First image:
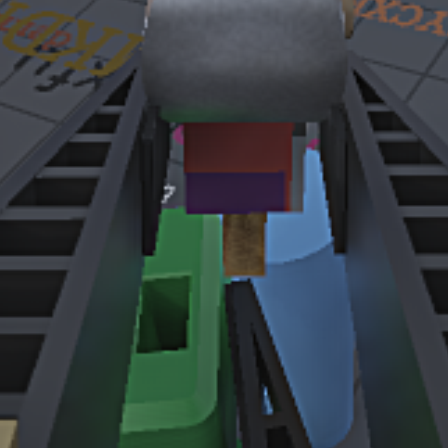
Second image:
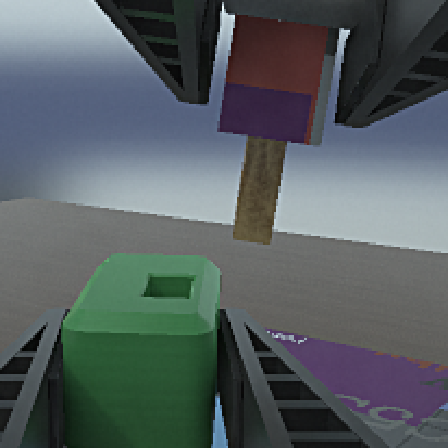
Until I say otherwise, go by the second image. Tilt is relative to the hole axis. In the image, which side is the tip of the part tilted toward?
Left
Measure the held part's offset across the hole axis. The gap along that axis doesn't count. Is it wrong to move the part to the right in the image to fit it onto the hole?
Yes
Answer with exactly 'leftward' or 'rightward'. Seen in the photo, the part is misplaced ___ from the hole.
rightward
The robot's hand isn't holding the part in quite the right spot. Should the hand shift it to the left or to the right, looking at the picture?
It should shift it to the left.
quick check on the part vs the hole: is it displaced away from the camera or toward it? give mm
away from the camera, 3.0 mm
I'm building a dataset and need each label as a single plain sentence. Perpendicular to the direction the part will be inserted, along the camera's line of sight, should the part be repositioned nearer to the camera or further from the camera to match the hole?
It should be repositioned nearer to the camera.
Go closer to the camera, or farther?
Closer.
